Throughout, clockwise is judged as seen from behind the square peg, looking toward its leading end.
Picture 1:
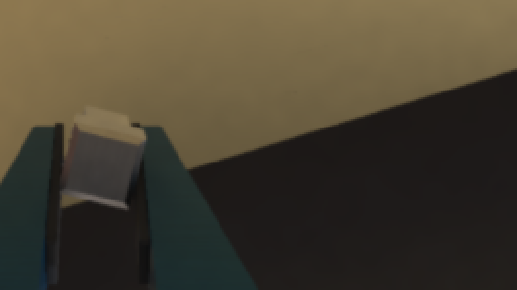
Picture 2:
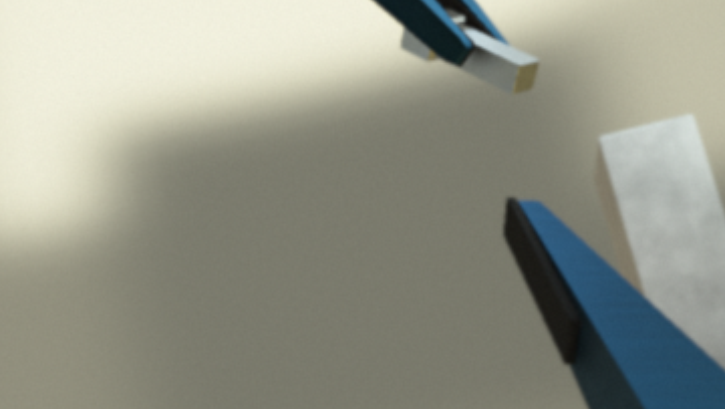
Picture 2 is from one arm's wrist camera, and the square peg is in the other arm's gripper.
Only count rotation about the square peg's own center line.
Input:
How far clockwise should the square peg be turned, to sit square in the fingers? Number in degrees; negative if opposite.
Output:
-14
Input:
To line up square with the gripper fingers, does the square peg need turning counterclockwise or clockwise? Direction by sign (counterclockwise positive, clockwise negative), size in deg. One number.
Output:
14
